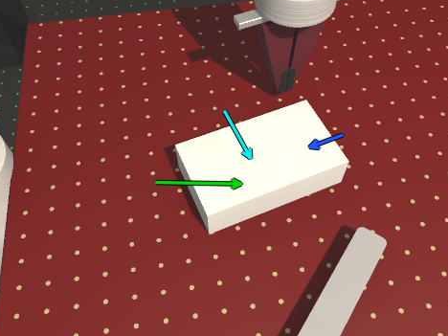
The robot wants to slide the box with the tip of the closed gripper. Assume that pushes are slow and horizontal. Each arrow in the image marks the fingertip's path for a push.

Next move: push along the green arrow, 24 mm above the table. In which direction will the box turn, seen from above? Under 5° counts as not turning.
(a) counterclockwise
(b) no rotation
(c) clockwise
a
